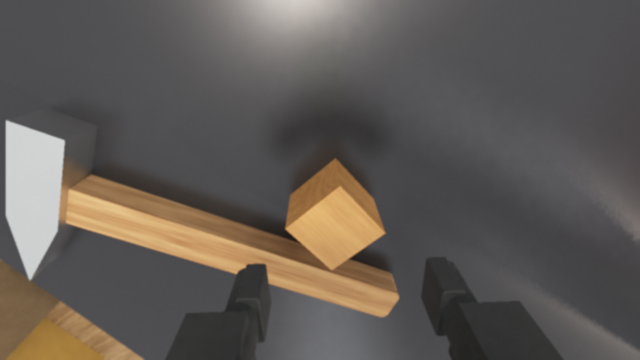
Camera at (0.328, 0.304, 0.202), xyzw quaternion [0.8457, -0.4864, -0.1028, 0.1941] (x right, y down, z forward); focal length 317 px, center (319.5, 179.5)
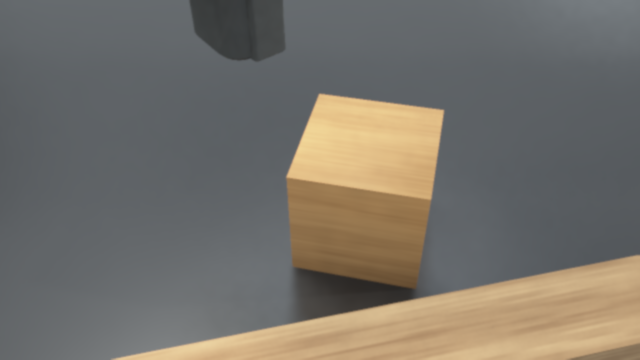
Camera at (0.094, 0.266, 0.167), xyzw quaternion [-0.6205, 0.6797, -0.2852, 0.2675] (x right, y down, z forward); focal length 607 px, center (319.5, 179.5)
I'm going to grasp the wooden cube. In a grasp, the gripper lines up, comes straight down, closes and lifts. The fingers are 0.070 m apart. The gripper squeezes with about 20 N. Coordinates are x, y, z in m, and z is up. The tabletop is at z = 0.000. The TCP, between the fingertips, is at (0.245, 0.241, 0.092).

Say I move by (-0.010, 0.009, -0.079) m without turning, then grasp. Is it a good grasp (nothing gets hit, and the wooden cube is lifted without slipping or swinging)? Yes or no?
No

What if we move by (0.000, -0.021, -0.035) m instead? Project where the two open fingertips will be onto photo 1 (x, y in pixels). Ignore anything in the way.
(310, 253) and (433, 249)

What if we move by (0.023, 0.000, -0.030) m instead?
(296, 212) and (432, 207)
